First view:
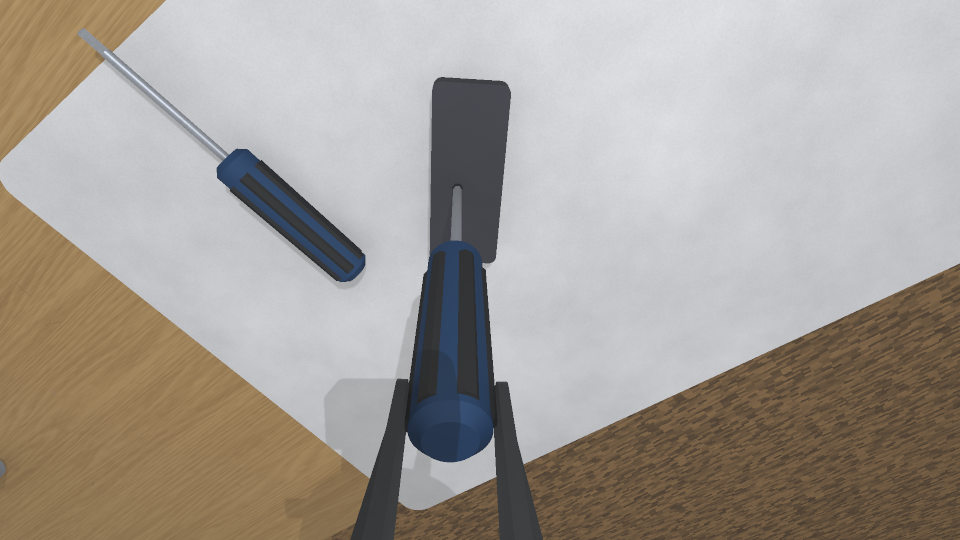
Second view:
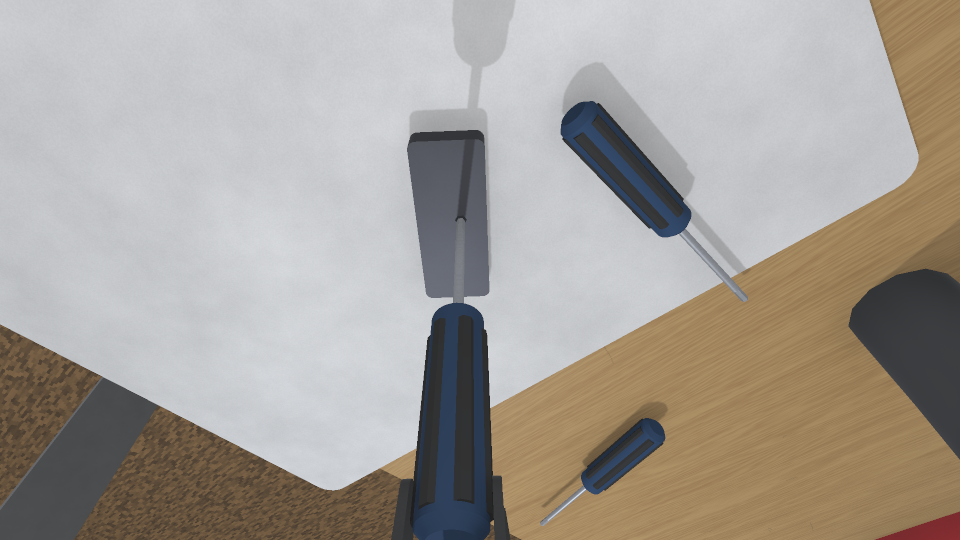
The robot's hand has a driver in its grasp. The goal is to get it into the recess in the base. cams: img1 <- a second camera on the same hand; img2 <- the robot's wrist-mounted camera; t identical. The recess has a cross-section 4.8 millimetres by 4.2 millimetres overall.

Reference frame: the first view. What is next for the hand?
It's lined up and straight, so push it straight in.
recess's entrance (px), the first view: (457, 188)
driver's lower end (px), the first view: (457, 189)
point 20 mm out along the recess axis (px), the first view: (456, 205)
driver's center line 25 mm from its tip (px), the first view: (456, 211)
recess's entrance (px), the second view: (460, 220)
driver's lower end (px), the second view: (460, 221)
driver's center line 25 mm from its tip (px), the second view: (459, 251)
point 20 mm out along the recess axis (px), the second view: (460, 243)
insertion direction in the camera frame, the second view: [-0.02, -0.59, 0.80]
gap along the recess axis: 1.0 mm
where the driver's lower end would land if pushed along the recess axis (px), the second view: (460, 220)
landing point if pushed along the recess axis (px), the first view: (457, 188)
